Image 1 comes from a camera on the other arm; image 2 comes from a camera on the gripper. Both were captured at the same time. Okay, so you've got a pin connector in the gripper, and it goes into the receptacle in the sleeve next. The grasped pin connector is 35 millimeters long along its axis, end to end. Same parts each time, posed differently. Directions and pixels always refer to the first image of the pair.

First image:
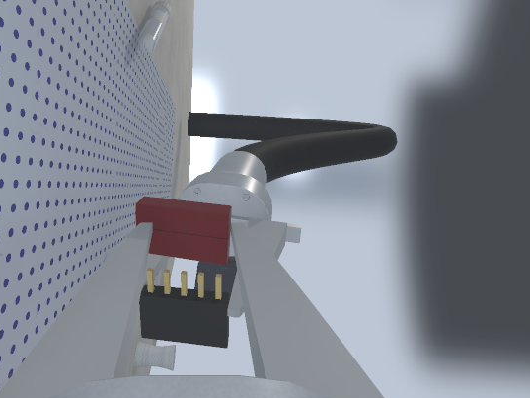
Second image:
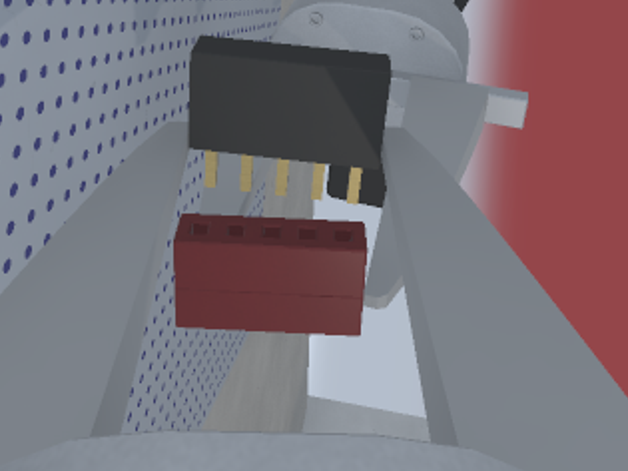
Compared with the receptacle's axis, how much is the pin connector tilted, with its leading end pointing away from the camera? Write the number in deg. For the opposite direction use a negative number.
0

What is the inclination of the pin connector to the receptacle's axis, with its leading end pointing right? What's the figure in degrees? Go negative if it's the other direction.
-2

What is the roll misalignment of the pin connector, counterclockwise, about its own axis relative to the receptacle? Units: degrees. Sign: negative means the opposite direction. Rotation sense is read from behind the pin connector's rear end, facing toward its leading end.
-3

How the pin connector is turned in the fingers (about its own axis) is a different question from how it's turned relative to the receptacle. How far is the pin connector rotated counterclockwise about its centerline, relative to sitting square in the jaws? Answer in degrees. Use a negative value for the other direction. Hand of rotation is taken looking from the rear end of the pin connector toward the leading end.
-5
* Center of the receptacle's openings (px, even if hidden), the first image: (182, 252)
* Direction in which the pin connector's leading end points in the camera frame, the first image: [-0.02, -0.97, -0.24]

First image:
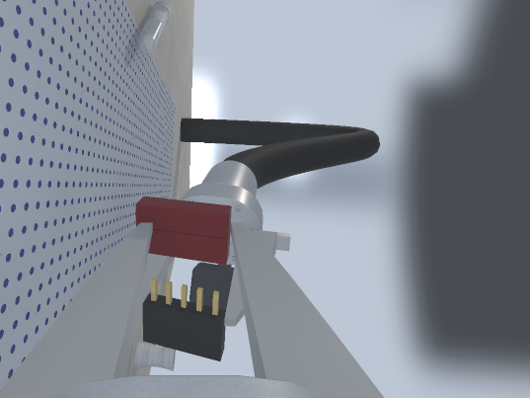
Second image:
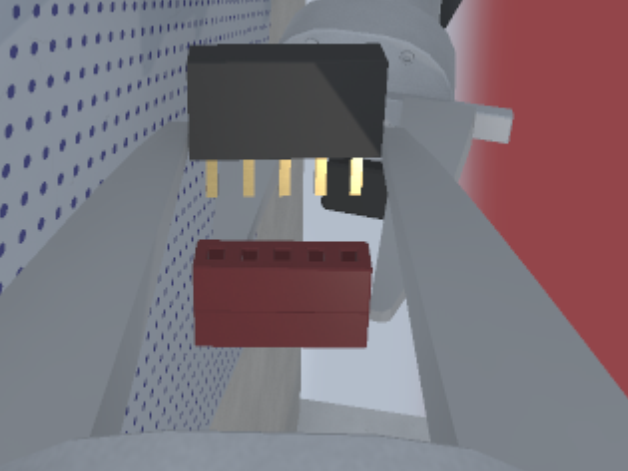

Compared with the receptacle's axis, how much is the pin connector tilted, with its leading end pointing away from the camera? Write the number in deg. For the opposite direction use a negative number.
0

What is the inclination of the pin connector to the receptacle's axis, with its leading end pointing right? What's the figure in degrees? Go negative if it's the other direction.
0

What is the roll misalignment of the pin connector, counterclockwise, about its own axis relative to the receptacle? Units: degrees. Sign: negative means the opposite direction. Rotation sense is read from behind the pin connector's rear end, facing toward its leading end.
4

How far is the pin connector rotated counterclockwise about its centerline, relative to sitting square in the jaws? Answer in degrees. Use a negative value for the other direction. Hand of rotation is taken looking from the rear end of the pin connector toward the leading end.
4
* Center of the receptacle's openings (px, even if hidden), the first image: (182, 252)
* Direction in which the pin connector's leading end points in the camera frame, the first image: [0.02, -0.97, -0.24]

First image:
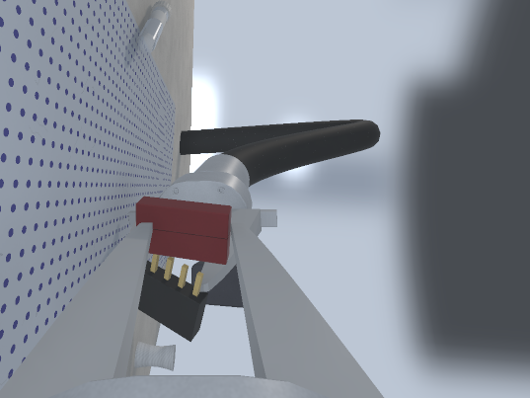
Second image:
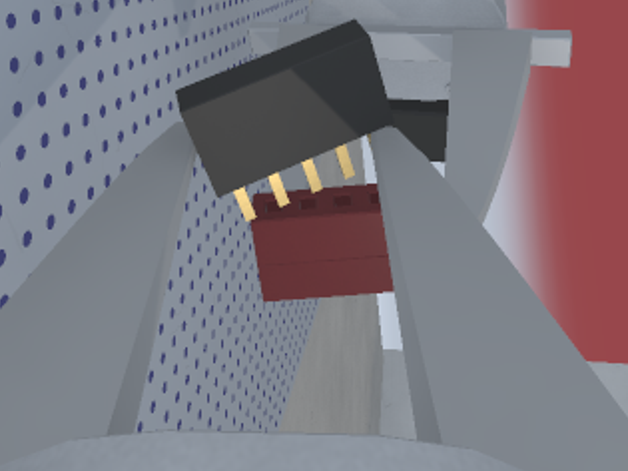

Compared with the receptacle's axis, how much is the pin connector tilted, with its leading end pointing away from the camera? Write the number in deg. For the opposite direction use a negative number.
-7

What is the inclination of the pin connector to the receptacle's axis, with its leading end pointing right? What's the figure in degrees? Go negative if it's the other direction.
9

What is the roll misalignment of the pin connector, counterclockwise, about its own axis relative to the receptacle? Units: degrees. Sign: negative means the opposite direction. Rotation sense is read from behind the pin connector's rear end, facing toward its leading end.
15

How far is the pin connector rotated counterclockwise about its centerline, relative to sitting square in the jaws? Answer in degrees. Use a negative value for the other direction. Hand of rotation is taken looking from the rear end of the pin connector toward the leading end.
16
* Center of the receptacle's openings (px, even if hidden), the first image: (182, 252)
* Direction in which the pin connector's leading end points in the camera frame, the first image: [0.18, -0.92, -0.34]

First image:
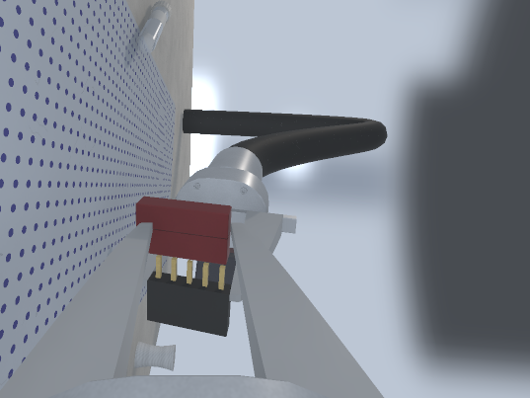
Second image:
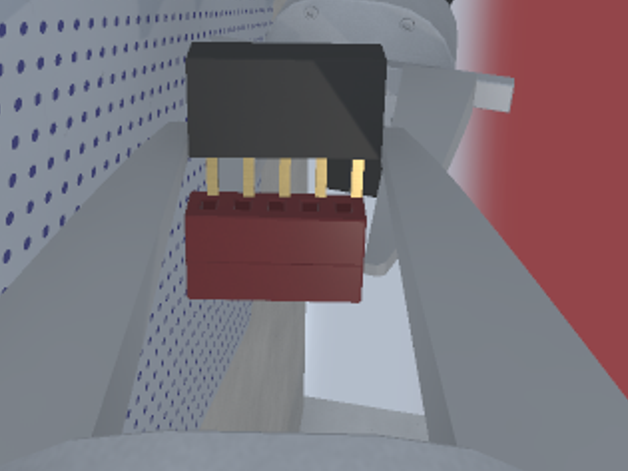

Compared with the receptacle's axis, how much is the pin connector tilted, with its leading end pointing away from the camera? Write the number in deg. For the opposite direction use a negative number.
1

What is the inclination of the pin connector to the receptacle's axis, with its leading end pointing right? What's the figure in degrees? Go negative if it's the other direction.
1

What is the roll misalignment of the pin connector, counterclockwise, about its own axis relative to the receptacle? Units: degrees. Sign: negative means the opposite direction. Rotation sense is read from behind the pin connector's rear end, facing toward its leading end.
1

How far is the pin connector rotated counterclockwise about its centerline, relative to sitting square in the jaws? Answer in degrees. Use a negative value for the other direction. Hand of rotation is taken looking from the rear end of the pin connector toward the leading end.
1
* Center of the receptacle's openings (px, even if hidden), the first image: (182, 252)
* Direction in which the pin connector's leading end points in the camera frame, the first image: [0.03, -0.97, -0.22]

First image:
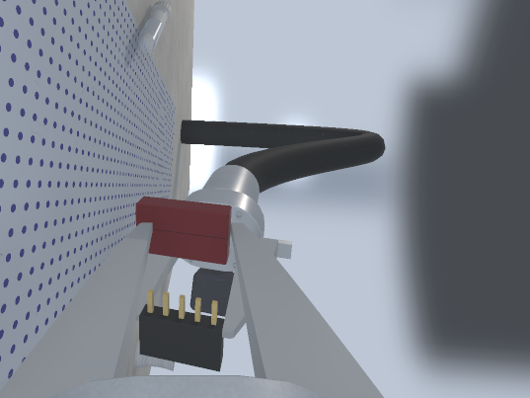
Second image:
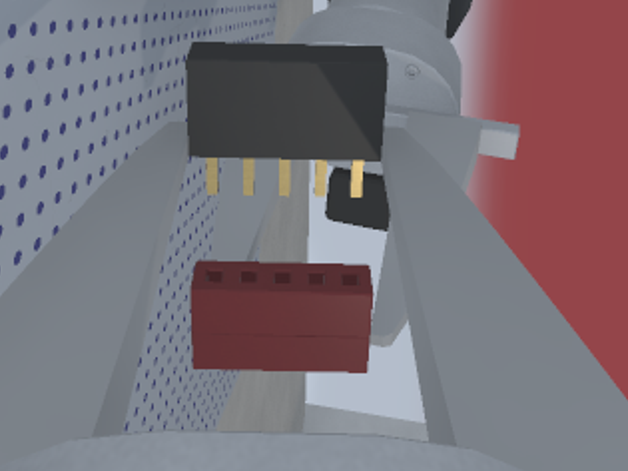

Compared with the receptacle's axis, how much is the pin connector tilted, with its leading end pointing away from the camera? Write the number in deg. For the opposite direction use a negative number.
0

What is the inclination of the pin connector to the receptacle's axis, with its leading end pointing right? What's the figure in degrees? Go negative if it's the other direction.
0

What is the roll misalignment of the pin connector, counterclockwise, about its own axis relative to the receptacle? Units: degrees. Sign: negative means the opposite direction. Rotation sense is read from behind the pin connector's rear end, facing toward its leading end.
0

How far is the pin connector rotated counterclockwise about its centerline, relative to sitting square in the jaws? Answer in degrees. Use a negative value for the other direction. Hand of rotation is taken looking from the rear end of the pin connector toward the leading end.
0
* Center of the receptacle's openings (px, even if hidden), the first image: (182, 252)
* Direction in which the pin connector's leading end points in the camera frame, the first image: [0.02, -0.97, -0.24]
